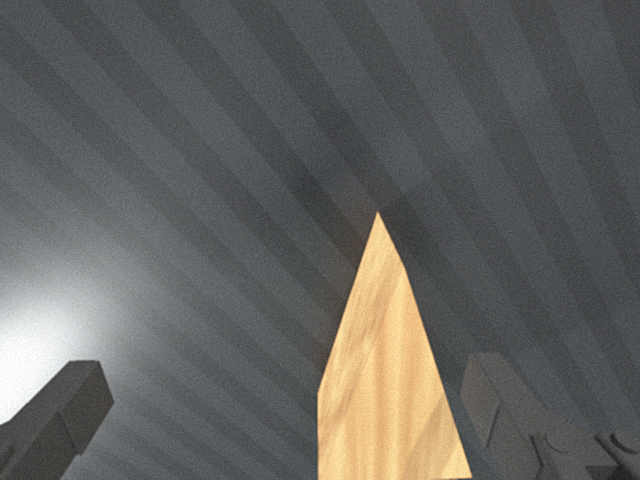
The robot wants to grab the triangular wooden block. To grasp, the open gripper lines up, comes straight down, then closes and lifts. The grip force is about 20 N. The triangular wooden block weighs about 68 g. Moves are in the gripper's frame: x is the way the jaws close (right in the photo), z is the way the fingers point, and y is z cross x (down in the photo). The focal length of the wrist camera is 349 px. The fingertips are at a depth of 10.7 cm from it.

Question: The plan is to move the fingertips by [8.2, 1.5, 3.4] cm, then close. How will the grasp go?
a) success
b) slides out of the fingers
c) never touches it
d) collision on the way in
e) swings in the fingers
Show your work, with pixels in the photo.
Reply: Open fingertips: [360, 341] and [622, 336]
Their height above the table: 1.1 cm
Way in: a finger hits the triangular wooden block at [367, 423].
Answer: d
